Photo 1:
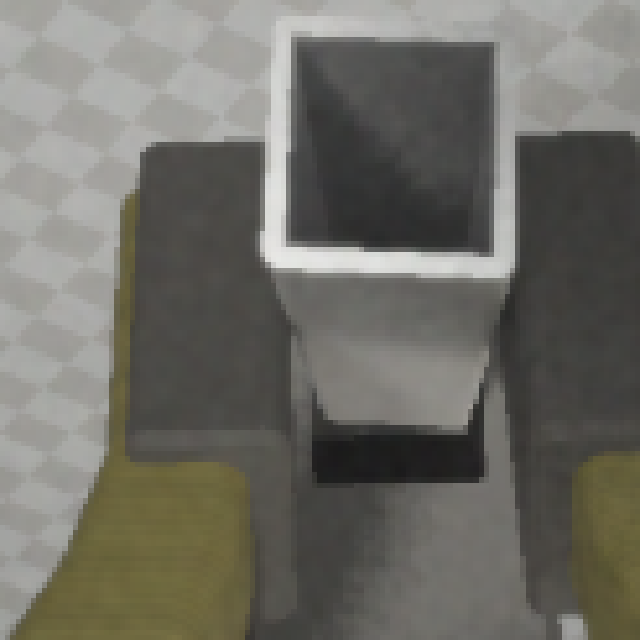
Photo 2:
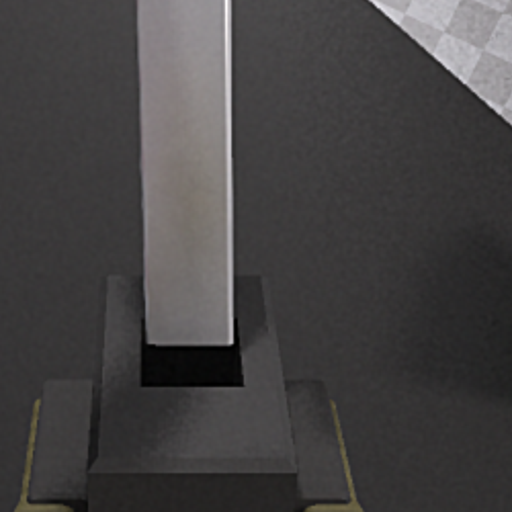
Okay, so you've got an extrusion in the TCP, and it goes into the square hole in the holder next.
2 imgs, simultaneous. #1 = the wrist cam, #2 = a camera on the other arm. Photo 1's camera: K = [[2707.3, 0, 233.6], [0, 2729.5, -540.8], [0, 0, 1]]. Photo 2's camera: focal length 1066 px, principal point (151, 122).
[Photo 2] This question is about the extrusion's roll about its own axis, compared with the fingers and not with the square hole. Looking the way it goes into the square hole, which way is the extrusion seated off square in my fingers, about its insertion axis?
Clockwise
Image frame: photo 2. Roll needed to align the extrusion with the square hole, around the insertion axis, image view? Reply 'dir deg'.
ccw 4
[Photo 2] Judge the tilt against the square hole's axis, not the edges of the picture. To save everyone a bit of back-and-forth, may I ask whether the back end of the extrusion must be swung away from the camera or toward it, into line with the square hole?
Toward
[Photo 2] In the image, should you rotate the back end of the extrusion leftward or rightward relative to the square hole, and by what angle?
Rightward, 2°
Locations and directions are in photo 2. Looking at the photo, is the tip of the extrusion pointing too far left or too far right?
It's pointing too far right.
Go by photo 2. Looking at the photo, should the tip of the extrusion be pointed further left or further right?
It should be pointed further left.
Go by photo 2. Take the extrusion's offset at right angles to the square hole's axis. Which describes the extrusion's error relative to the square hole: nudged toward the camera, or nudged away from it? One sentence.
It's nudged away from the camera.
